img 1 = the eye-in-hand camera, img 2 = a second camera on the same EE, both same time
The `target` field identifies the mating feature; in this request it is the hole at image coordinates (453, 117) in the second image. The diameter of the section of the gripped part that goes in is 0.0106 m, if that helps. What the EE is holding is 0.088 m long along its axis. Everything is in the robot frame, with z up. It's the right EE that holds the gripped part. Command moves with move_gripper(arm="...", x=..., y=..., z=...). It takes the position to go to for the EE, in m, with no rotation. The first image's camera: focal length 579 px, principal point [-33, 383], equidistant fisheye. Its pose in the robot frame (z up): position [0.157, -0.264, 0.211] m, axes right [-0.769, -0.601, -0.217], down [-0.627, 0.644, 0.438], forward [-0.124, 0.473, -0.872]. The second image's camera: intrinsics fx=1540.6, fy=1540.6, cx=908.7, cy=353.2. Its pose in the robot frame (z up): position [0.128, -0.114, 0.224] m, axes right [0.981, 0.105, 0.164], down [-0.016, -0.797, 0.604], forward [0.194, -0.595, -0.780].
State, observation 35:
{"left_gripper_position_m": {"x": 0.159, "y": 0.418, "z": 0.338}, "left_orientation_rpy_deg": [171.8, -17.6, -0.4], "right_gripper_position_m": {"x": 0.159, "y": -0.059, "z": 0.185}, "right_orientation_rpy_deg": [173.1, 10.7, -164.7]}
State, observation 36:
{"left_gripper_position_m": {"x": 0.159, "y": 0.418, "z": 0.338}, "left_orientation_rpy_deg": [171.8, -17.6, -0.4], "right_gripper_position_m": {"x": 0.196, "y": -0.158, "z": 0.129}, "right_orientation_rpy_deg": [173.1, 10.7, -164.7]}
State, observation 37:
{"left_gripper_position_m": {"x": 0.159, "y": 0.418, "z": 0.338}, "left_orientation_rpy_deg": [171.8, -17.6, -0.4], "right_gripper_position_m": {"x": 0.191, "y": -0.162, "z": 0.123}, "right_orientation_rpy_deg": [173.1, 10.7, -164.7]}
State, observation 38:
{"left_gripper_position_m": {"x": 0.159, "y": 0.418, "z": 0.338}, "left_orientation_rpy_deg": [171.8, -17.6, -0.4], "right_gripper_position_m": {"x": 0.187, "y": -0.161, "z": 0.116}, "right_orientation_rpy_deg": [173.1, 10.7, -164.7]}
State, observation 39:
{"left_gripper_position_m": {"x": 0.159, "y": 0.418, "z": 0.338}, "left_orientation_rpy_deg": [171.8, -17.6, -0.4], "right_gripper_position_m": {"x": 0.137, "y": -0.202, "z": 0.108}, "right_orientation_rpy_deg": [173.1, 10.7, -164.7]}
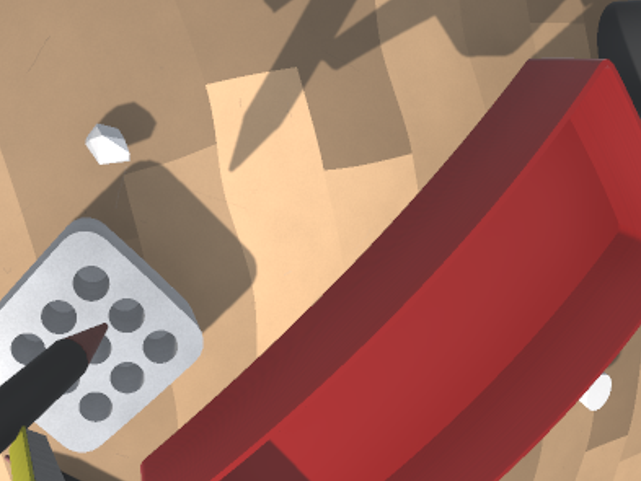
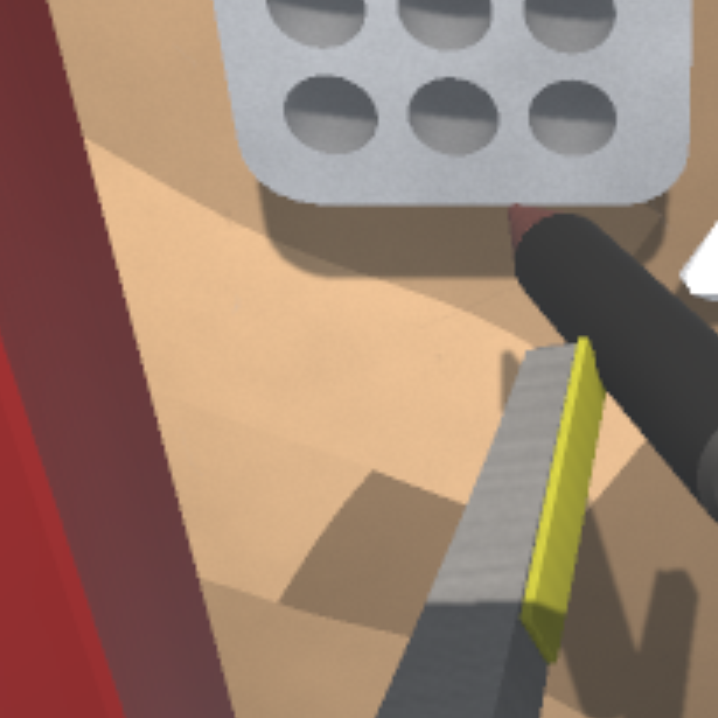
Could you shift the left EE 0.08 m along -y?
move_gripper(arm="left", x=0.159, y=0.338, z=0.338)
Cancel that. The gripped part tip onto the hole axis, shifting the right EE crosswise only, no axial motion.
move_gripper(arm="right", x=0.128, y=-0.203, z=0.108)
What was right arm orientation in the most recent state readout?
[173.1, 10.7, -164.7]
